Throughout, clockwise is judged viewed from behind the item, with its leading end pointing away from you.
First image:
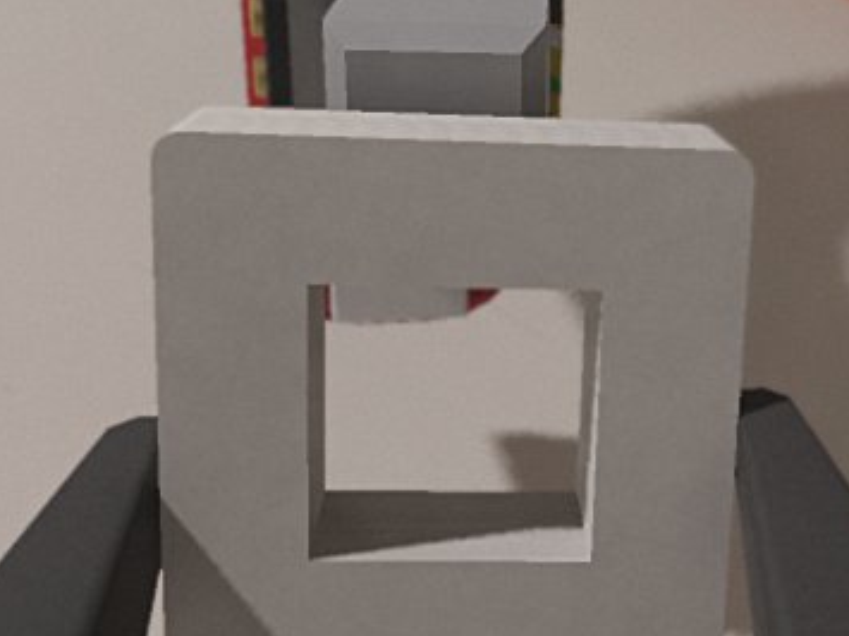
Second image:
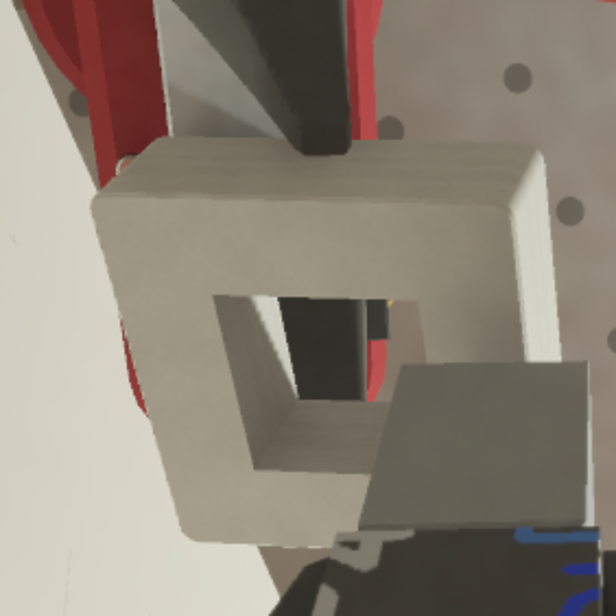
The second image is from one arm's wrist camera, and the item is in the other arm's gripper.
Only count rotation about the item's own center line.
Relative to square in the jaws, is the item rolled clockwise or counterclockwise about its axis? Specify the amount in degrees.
5 degrees clockwise
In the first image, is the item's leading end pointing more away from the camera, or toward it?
away
